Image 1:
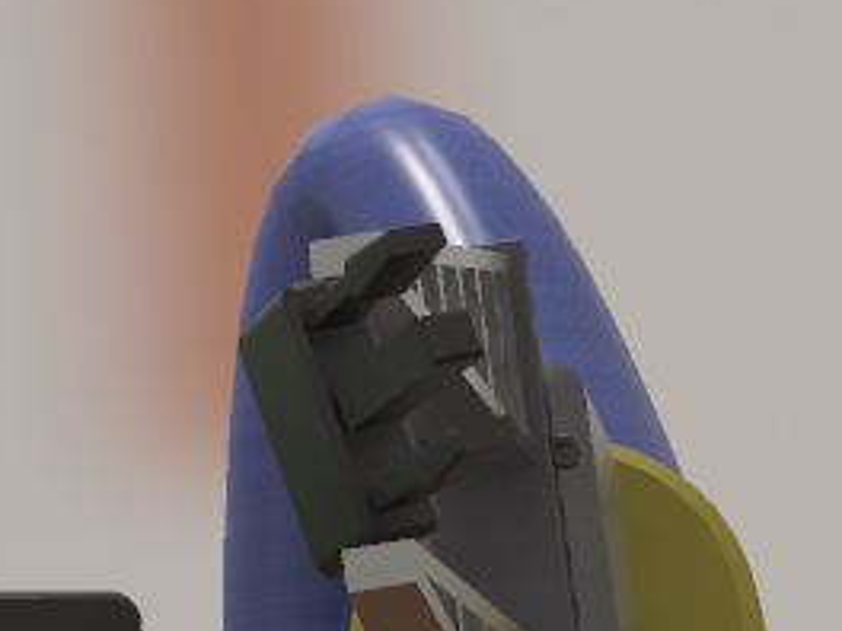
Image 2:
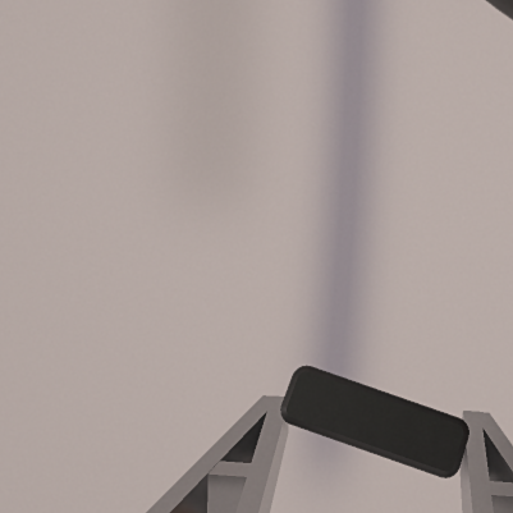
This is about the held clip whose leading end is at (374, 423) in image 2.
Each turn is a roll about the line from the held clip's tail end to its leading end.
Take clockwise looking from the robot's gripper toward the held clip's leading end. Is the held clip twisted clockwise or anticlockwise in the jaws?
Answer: clockwise
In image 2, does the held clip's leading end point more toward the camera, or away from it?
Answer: away
